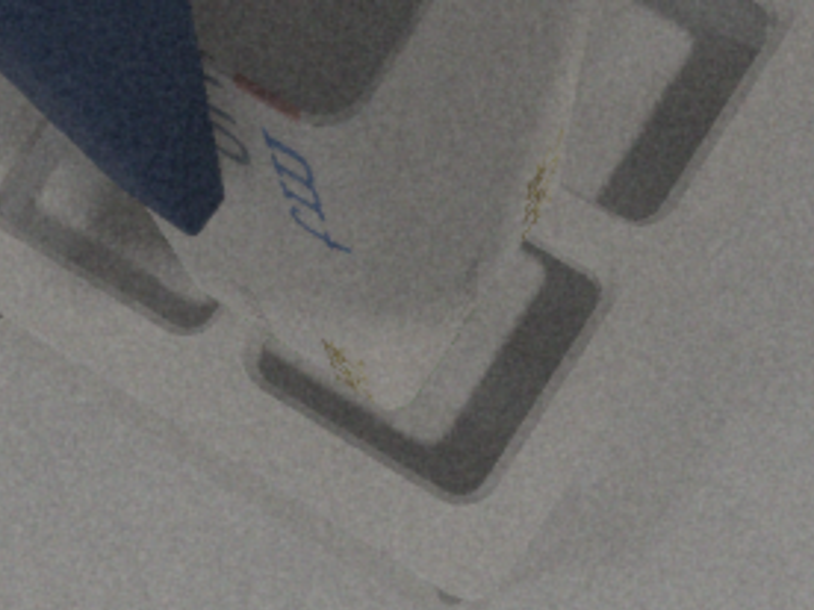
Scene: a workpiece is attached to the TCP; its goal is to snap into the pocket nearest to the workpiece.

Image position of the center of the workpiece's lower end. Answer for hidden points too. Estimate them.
(368, 229)
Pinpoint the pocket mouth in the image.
(428, 320)
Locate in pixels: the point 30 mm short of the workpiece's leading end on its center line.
(331, 39)
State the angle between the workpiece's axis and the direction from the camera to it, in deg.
32°
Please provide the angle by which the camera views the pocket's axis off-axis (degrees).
28°
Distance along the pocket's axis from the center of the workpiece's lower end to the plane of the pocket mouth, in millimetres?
9.4 mm
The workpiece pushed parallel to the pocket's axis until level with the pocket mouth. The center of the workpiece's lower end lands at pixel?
(367, 270)
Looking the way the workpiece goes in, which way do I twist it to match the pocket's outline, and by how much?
Counterclockwise, 3°
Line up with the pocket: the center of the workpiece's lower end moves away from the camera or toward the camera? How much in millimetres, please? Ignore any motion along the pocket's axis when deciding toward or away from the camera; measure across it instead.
toward, 6.7 mm
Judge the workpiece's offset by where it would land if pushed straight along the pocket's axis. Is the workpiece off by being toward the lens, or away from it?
Away from the lens, 6.7 mm.
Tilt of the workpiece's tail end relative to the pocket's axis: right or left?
left
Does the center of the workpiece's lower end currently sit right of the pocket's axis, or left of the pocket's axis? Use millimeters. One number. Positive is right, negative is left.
-9.5
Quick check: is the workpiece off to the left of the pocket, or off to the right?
It's off to the left.
